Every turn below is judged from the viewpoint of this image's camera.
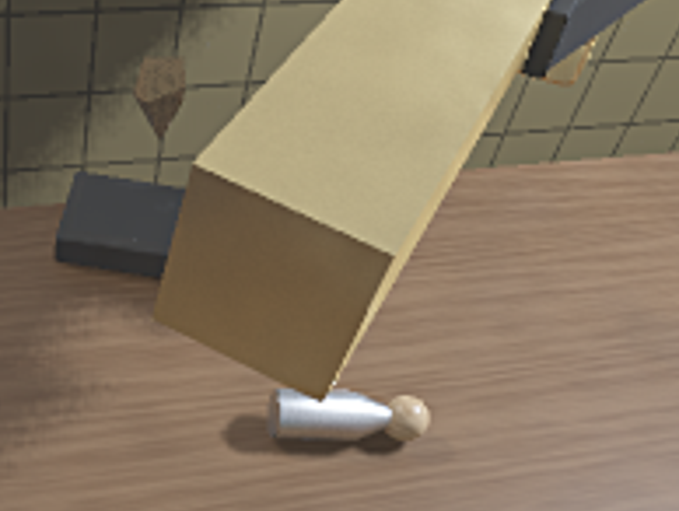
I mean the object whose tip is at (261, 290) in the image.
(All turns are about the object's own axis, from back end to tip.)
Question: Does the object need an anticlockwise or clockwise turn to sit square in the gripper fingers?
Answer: Anticlockwise
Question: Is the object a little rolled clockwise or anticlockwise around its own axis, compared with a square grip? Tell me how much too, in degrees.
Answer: Clockwise, 6°
